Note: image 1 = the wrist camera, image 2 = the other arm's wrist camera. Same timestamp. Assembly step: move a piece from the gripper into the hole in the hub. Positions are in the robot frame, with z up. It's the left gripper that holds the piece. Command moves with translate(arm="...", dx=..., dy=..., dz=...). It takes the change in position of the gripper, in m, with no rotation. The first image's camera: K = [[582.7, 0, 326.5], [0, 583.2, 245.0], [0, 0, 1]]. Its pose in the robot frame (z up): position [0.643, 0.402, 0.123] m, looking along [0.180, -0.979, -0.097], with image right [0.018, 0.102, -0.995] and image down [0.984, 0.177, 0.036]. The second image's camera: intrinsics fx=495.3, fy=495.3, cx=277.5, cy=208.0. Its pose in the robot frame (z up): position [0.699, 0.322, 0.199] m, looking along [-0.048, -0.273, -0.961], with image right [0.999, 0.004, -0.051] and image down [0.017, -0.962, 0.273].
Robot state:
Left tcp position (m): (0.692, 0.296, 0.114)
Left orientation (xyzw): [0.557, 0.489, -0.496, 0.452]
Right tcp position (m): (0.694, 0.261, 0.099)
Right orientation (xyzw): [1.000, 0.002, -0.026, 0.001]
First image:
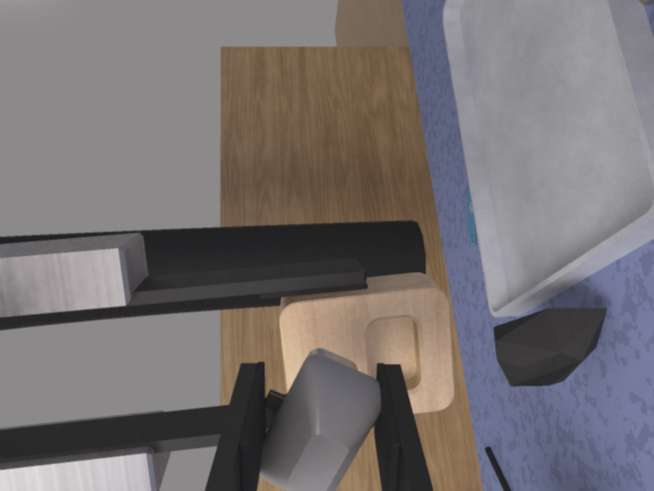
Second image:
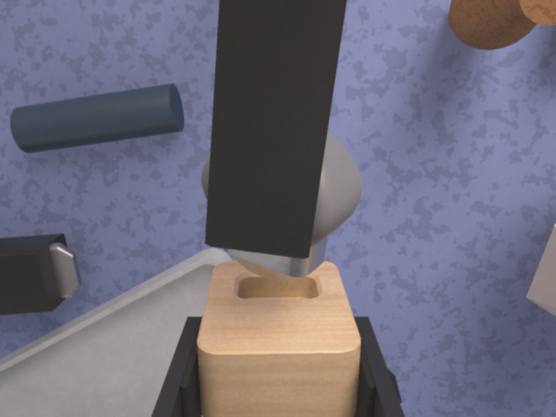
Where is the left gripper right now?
(0.692, 0.296, 0.114)
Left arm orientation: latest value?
[0.557, 0.489, -0.496, 0.452]
